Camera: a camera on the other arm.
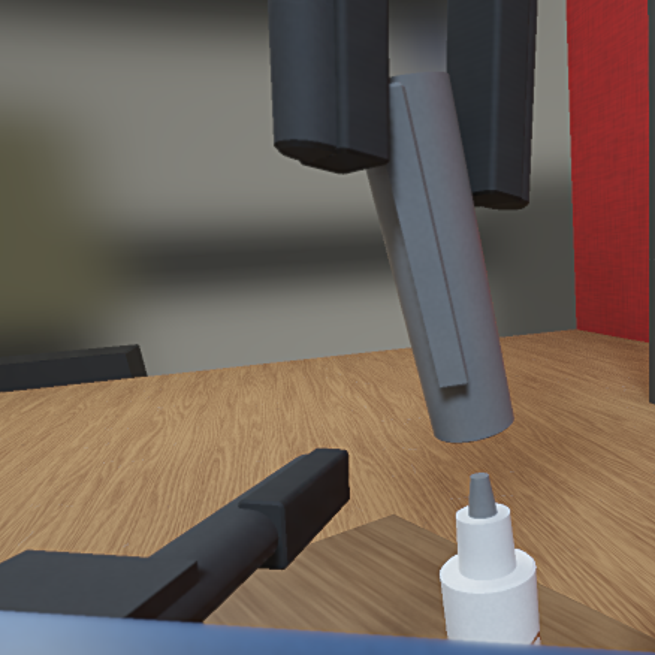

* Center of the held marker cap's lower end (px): (474, 426)
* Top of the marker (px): (479, 475)
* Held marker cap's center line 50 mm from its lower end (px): (408, 133)
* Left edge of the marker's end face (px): (470, 476)
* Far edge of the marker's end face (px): (479, 472)
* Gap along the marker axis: 9.4 mm
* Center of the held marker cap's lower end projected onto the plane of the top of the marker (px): (478, 472)
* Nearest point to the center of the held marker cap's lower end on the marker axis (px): (475, 429)
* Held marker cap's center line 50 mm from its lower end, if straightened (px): (447, 133)

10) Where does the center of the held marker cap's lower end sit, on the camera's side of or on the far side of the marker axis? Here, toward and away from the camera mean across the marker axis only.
Far side

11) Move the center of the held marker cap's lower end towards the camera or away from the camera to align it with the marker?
Towards

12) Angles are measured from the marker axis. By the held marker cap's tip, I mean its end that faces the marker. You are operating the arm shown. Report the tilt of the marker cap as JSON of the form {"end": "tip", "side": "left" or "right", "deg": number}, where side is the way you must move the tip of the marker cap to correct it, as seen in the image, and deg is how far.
{"end": "tip", "side": "left", "deg": 7}

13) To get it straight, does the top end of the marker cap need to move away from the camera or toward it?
Away

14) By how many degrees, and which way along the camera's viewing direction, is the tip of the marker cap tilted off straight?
6° away from the camera
